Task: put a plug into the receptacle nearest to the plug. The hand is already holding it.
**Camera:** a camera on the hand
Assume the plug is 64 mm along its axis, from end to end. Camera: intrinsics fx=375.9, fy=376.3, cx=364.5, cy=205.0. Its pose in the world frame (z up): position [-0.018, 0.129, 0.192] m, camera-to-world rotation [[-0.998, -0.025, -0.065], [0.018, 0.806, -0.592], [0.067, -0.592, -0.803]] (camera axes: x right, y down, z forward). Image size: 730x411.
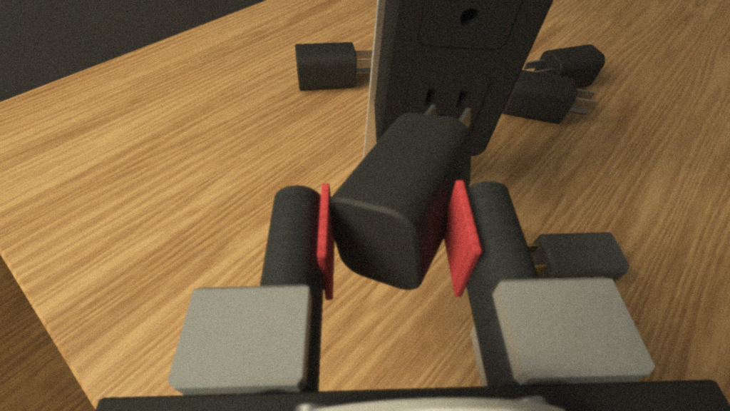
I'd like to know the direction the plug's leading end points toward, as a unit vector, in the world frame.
[-0.49, -0.87, -0.09]
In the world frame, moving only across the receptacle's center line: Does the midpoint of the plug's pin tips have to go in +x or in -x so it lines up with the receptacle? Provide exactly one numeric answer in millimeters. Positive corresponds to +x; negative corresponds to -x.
-0.2
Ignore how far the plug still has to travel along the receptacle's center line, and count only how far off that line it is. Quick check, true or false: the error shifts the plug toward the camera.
True
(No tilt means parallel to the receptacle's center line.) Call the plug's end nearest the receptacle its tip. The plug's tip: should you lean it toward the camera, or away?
toward
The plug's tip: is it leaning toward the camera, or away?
away
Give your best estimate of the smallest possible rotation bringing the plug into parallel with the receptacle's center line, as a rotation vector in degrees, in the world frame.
[-5, 0, 29]
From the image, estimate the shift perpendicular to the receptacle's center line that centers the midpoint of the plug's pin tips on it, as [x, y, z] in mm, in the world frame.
[-0.2, 0.0, -4.7]
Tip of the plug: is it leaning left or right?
Right.
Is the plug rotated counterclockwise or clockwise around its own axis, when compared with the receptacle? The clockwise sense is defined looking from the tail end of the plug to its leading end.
counterclockwise
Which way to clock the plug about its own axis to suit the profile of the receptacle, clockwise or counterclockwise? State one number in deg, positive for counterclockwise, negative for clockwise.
-16
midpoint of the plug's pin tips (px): [451, 126]
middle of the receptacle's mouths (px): [442, 108]
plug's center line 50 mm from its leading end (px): [394, 214]
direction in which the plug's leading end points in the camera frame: [0.47, -0.64, 0.61]
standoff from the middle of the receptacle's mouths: 15.5 mm
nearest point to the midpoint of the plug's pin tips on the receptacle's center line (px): [448, 135]
